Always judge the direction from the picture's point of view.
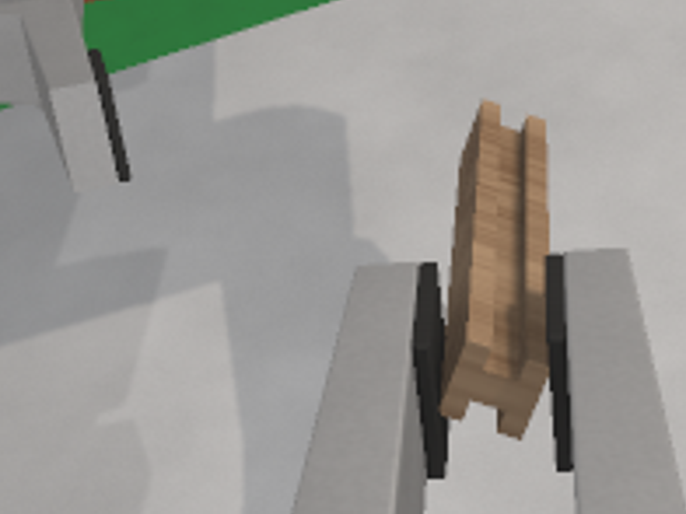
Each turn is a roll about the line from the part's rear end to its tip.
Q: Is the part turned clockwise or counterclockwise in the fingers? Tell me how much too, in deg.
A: clockwise, 24°
